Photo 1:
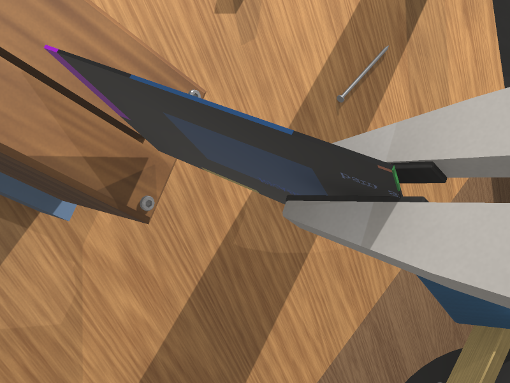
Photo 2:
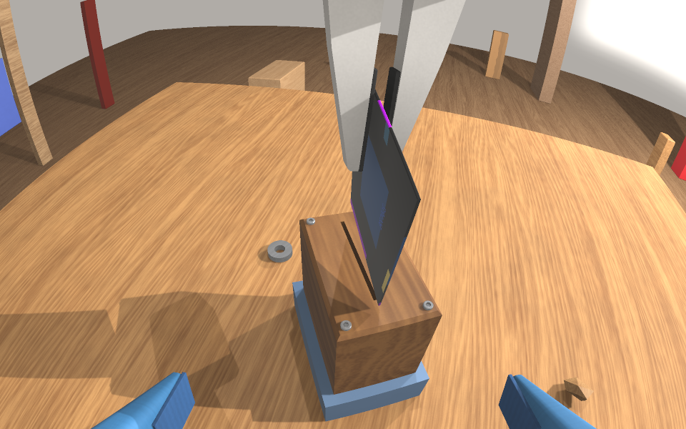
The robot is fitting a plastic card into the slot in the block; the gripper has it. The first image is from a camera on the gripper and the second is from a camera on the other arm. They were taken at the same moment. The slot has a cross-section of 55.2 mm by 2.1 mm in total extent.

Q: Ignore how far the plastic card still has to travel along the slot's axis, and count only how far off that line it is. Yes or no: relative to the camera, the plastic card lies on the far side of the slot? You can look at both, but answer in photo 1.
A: Yes

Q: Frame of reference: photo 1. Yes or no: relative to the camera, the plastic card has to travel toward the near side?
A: Yes

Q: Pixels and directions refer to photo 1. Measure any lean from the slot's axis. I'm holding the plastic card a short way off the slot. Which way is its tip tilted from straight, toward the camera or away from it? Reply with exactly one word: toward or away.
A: toward

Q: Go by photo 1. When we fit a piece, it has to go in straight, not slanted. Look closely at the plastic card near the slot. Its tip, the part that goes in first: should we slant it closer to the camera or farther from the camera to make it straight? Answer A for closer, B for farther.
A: B

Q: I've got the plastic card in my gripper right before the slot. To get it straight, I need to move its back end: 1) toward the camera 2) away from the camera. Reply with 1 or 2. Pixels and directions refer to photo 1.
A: 1

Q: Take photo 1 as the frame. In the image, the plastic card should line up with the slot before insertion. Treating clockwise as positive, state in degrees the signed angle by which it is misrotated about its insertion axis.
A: +3°

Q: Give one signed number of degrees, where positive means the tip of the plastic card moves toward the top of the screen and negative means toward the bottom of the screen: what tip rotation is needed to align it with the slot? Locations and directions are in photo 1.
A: -16

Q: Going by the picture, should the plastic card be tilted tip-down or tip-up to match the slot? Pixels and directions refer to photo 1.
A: tip-down

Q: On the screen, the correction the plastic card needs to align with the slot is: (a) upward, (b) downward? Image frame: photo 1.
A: (a) upward

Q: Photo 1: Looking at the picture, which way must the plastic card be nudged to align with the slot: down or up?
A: Up

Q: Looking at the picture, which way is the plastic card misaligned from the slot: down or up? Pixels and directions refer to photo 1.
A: Down
